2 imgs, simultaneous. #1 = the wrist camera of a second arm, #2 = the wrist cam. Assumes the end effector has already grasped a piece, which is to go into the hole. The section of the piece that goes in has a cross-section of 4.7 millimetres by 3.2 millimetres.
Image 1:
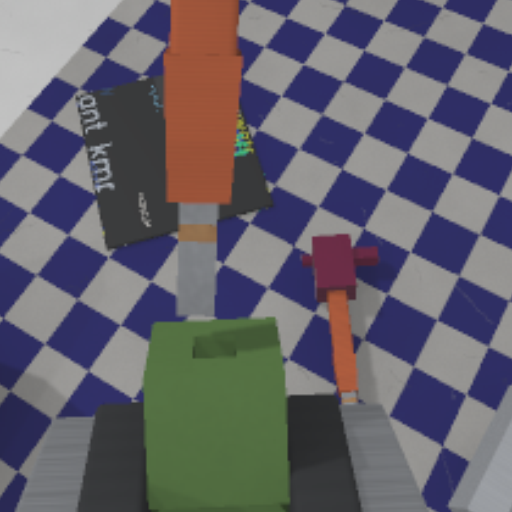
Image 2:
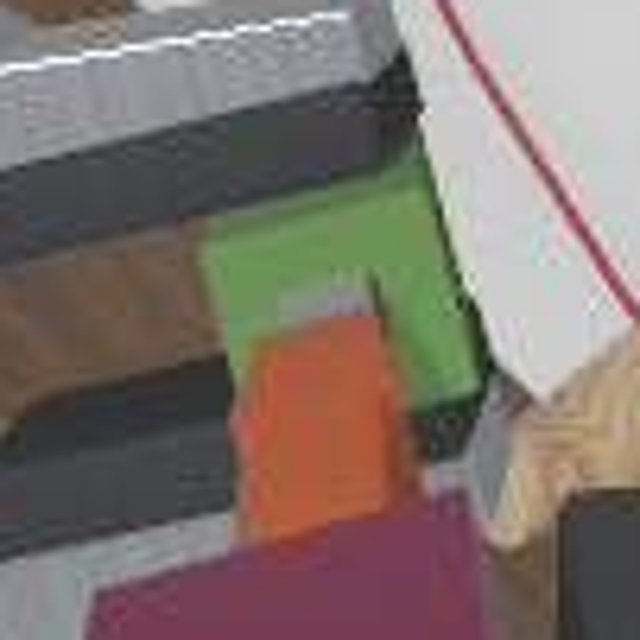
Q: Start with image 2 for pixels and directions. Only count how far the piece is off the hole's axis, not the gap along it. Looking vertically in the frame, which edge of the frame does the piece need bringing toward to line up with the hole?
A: The bottom edge
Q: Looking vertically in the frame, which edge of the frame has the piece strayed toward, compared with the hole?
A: The top edge
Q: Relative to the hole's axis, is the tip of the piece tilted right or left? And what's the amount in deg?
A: Left, 1 degree
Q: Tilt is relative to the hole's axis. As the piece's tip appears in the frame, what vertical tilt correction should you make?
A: Tip tilted down
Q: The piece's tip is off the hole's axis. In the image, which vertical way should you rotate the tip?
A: Down
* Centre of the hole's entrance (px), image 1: (214, 346)
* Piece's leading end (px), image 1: (195, 307)
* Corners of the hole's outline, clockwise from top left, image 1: (193, 336), (235, 334), (236, 356), (192, 358)
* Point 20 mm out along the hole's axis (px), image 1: (205, 116)
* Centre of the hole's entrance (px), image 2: (338, 318)
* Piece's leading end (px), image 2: (329, 308)
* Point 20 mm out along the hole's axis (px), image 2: (331, 425)
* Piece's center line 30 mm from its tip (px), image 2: (328, 534)
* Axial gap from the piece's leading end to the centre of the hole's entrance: 0.0035 m
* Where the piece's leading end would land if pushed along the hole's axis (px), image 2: (331, 292)
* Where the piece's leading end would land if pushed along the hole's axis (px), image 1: (197, 347)
